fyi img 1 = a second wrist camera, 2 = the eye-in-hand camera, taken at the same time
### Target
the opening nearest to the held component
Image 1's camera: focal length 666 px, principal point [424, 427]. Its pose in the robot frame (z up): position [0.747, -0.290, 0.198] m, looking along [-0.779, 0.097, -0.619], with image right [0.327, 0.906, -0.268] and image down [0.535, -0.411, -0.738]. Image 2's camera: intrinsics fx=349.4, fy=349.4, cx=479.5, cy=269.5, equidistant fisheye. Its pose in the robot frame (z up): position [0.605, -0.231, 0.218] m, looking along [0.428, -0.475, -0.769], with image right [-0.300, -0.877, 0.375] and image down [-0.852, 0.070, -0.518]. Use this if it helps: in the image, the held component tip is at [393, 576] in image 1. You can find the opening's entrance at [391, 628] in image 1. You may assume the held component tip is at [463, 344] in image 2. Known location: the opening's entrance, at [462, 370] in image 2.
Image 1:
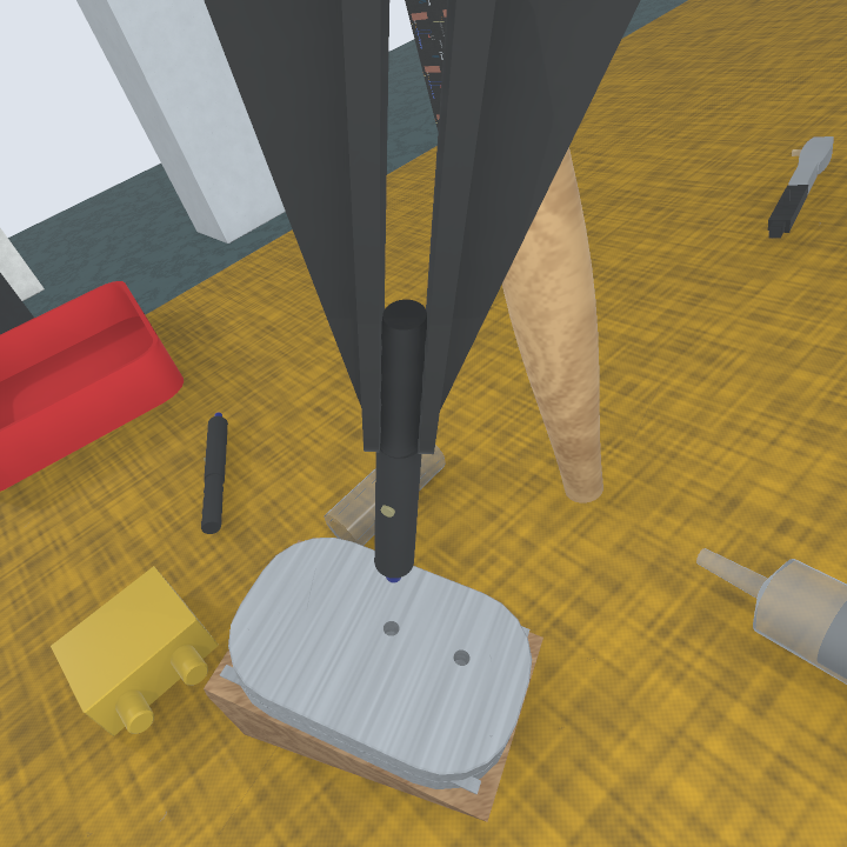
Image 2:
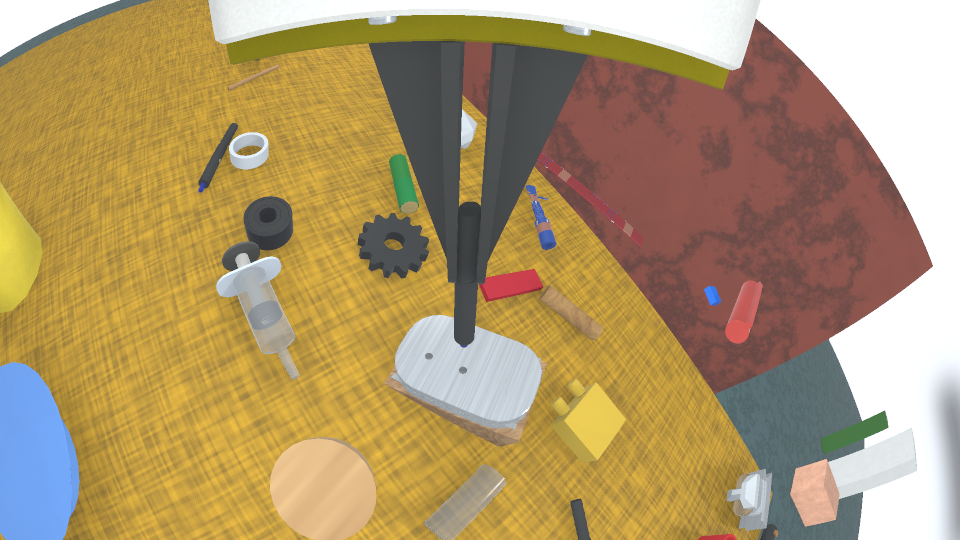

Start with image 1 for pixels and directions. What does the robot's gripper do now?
It's lined up and straight, so slide it straight in.
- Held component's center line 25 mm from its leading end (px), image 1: [396, 513]
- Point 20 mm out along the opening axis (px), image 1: [392, 590]
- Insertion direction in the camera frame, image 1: [-0.06, 0.67, 0.74]
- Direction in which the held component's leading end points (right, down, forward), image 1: [-0.06, 0.67, 0.74]
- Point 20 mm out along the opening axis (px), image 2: [463, 351]
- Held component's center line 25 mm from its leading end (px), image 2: [465, 312]
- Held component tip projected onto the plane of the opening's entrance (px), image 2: [462, 370]
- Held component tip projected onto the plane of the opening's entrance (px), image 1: [391, 628]
